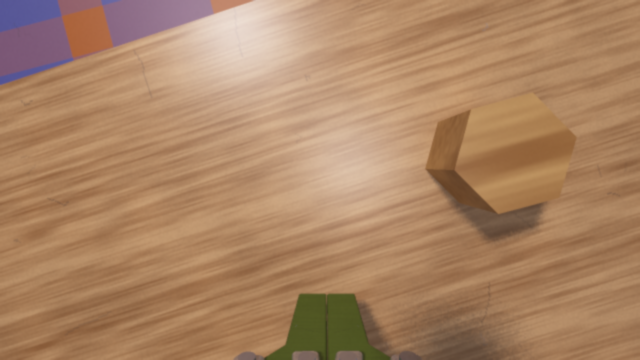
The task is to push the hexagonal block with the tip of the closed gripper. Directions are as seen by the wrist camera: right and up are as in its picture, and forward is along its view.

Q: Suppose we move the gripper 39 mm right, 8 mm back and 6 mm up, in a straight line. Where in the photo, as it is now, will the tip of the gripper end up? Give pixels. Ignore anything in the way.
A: [445, 307]

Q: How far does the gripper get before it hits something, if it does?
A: All the way

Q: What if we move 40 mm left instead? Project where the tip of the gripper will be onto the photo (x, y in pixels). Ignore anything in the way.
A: [213, 318]

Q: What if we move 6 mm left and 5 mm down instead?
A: [310, 331]

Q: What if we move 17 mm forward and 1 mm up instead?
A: [326, 301]

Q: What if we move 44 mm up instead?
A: [327, 193]

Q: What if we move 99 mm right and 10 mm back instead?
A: [630, 329]
